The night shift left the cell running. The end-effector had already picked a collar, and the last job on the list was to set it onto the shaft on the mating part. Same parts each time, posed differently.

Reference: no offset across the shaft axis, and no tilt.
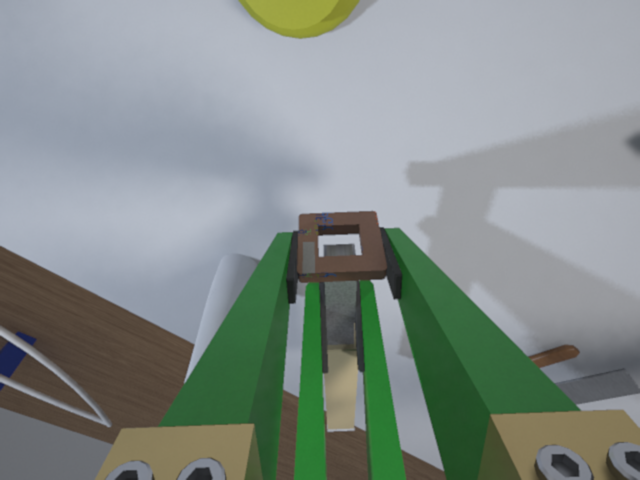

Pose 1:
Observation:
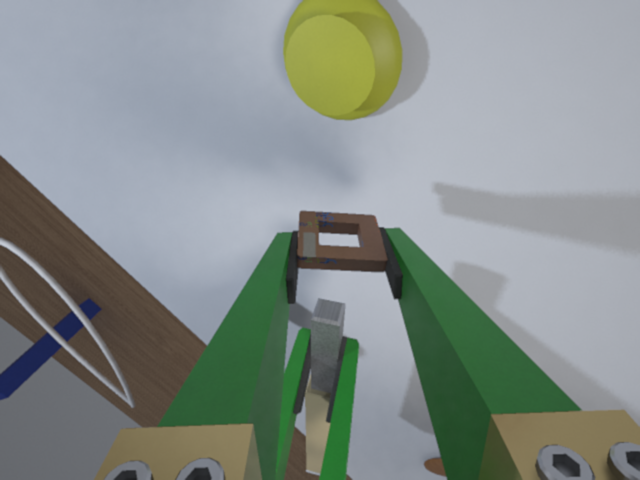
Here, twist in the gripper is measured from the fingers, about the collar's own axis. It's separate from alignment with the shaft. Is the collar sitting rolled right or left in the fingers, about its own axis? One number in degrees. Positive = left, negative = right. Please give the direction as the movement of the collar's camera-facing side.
-1

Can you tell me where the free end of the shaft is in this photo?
(328, 309)

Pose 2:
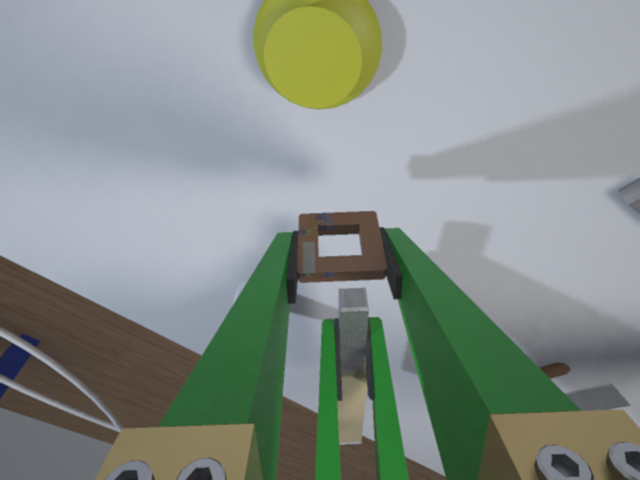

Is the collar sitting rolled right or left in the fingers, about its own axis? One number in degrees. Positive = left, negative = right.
0

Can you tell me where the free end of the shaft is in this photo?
(353, 297)

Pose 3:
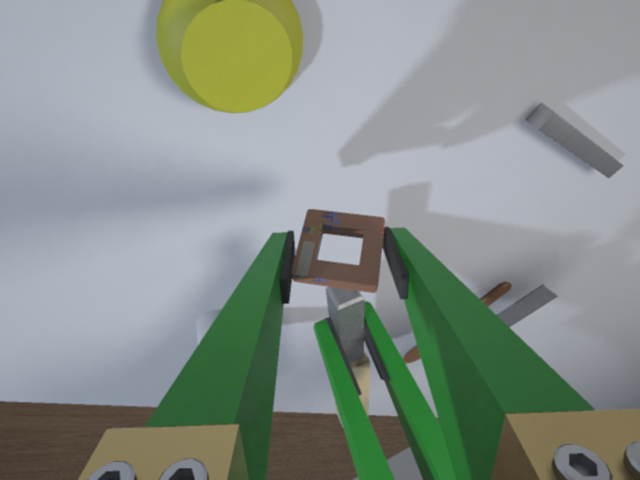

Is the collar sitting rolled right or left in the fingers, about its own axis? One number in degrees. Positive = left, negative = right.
12

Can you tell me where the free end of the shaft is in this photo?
(344, 291)
